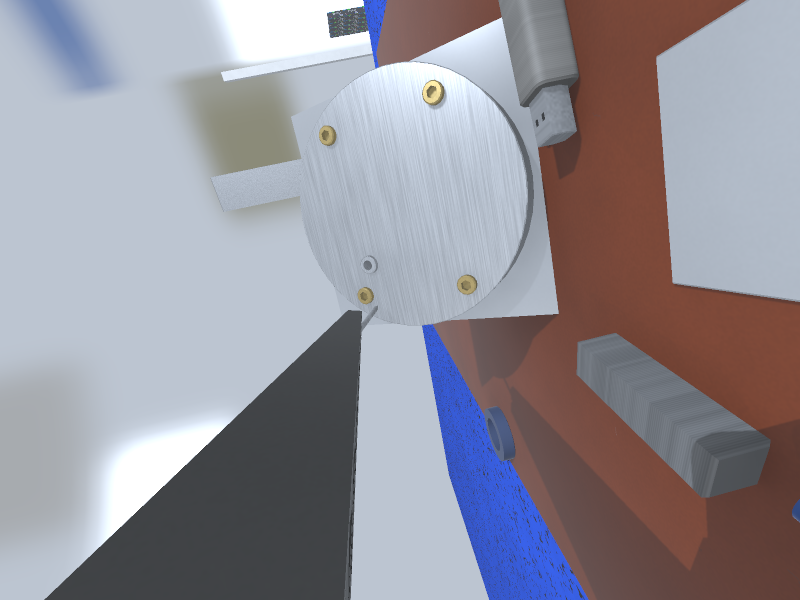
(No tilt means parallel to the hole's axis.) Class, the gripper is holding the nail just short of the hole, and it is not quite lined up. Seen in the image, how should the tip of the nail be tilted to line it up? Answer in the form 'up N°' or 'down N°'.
down 9°
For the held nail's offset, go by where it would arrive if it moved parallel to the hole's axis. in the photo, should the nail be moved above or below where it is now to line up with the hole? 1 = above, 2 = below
1
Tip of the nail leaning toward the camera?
No
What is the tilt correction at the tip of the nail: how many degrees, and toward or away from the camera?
12° toward the camera
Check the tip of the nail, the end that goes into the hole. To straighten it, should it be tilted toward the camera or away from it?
Toward the camera
